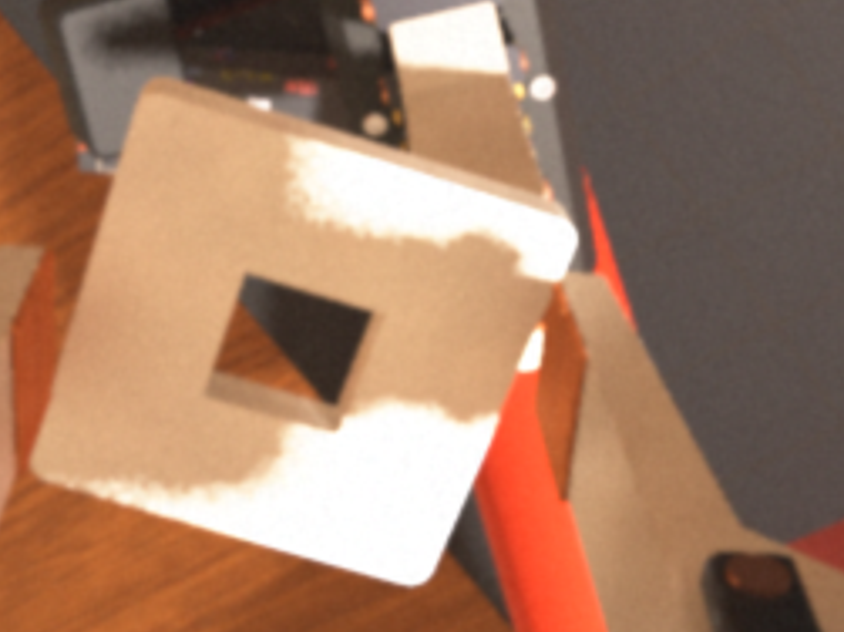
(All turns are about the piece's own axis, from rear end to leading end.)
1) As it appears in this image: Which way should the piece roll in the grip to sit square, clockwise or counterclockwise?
Counterclockwise

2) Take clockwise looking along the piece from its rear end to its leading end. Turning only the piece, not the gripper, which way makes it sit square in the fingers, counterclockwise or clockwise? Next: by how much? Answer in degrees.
16 deg counterclockwise
